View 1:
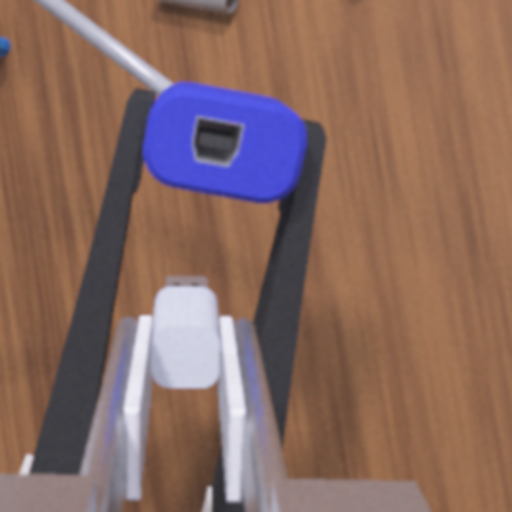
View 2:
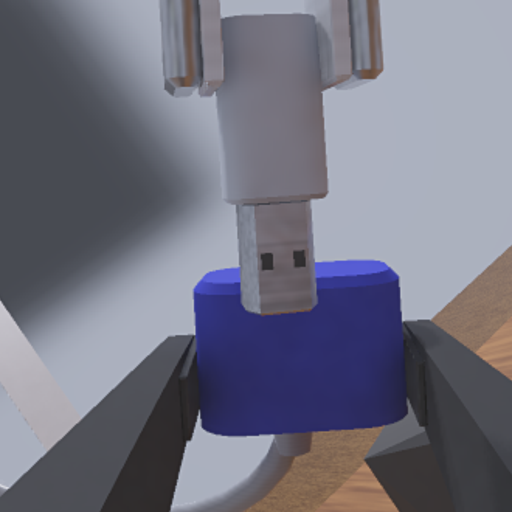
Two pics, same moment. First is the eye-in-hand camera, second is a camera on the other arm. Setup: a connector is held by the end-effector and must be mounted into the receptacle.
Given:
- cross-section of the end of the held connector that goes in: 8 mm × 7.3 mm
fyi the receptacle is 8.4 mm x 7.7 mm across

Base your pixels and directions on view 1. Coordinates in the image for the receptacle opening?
(216, 142)
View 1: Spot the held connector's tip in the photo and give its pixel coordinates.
(186, 293)
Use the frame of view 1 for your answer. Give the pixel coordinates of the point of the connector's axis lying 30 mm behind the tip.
(185, 352)
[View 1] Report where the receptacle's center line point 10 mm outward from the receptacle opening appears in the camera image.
(218, 149)
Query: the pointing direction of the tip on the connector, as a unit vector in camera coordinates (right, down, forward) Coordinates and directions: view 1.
[0.02, -0.28, 0.96]
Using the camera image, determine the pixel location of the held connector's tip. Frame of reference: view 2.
(281, 307)
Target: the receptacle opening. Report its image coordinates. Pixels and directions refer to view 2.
(283, 270)
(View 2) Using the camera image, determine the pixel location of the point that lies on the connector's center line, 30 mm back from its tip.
(264, 40)
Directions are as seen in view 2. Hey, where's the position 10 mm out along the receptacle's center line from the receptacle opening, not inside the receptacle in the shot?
(279, 204)
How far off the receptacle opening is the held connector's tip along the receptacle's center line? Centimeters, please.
0.01 cm
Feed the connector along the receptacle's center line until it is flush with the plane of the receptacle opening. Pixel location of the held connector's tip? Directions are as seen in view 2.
(281, 309)
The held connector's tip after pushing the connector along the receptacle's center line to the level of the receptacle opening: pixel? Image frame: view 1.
(186, 293)
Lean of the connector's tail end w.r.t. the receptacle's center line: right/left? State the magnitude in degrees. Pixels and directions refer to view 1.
0°
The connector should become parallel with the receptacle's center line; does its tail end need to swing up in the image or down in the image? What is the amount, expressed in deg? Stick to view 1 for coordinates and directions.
0°
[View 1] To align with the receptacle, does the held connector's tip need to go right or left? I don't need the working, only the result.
right
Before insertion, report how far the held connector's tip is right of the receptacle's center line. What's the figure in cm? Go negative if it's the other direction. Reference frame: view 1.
-0.54
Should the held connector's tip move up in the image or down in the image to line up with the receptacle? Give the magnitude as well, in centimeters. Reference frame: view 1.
up, 2.99 cm
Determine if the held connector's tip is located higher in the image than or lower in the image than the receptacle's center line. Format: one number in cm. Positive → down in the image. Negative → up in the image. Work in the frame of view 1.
2.99
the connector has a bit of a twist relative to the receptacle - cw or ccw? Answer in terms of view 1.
ccw
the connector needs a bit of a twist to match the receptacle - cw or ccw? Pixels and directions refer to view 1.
cw
